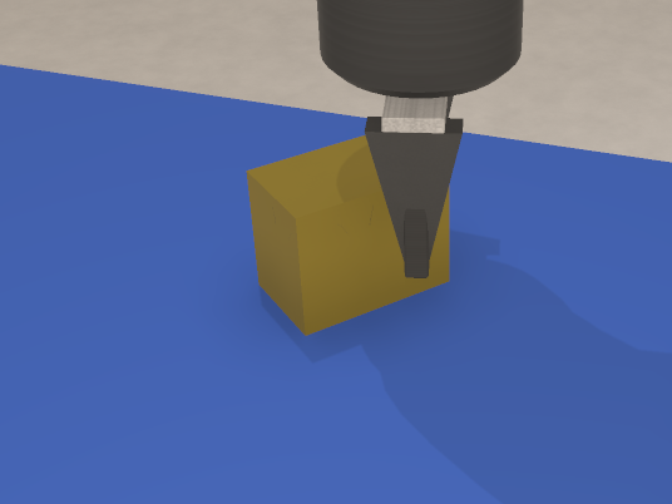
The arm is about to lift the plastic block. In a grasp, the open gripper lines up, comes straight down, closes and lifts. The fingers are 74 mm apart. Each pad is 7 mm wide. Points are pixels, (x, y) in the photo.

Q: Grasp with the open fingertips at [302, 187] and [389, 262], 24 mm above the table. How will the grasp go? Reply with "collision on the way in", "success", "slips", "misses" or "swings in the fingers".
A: success
